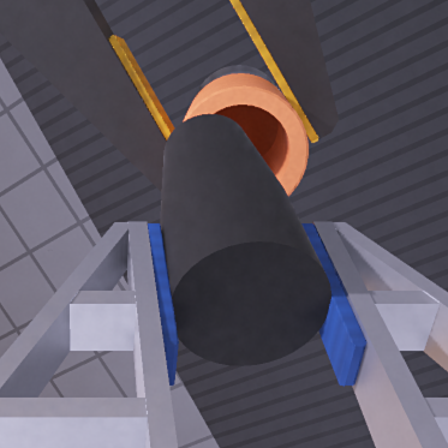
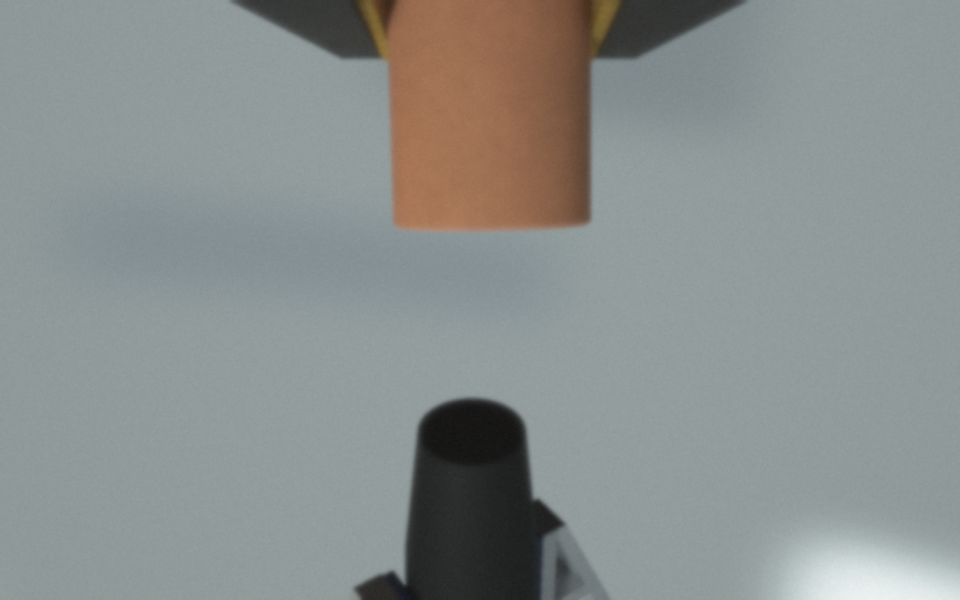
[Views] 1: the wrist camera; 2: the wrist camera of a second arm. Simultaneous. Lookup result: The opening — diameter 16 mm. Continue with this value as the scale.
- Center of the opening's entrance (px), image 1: (240, 152)
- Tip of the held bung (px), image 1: (205, 152)
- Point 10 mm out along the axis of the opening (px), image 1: (241, 163)
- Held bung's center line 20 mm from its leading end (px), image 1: (228, 232)
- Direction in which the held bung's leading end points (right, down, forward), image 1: [0.00, -0.57, 0.82]
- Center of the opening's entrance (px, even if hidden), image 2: (492, 225)
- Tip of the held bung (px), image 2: (471, 430)
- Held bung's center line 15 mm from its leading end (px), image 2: (471, 532)
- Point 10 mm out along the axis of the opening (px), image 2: (493, 313)
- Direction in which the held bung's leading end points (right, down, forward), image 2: [0.01, -0.87, -0.49]
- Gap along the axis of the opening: 21.8 mm
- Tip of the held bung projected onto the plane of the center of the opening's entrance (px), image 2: (467, 228)
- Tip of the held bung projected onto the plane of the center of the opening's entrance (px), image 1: (209, 131)
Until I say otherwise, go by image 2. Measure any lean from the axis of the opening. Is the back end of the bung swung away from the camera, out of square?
Yes
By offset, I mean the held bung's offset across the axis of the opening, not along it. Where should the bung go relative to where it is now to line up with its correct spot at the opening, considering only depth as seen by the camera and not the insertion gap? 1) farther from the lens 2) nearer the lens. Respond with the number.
1
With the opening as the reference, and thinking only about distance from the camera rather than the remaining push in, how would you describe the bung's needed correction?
Further from the camera
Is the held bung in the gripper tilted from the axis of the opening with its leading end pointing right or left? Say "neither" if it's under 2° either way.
neither
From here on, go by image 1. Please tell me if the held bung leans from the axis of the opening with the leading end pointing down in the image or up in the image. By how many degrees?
19° up
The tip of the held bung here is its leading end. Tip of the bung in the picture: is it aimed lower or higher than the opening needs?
higher
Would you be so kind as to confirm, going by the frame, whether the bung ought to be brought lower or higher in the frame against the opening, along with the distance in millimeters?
Lower, 3.4 mm
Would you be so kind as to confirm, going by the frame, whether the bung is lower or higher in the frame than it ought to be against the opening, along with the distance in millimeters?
Higher, 3.4 mm
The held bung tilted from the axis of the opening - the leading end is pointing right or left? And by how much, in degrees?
10° left
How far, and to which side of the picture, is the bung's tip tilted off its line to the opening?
10° to the left
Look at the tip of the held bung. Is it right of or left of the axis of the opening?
Left
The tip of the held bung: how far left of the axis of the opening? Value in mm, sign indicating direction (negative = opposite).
5.2
